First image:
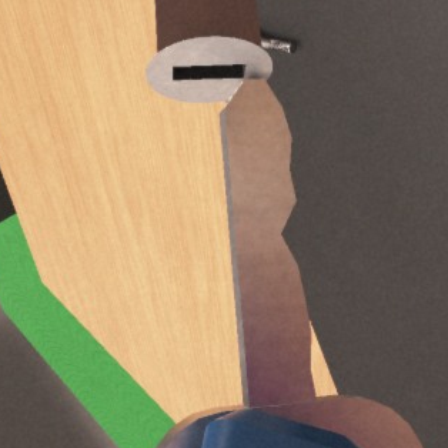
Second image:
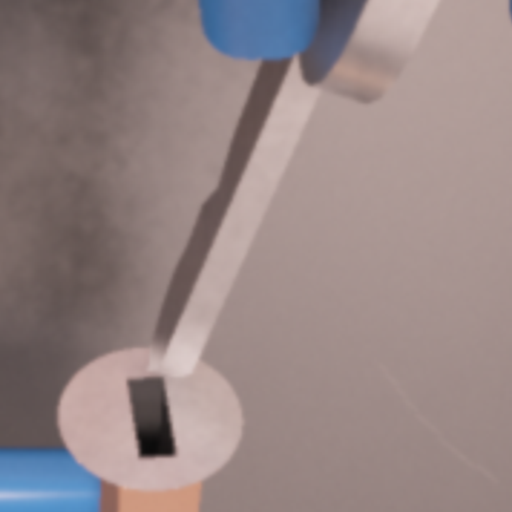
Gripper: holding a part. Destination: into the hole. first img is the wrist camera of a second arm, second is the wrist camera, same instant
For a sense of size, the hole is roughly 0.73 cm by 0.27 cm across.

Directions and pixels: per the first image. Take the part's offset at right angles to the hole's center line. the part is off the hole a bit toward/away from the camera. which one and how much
away, 2.0 mm
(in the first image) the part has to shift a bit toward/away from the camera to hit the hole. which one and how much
toward, 2.0 mm
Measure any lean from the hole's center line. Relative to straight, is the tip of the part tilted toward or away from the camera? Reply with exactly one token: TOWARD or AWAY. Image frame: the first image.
TOWARD
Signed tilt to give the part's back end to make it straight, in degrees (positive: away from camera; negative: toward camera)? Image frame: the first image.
-15°
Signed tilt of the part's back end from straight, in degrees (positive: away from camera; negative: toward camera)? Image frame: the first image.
+15°
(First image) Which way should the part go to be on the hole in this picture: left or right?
left
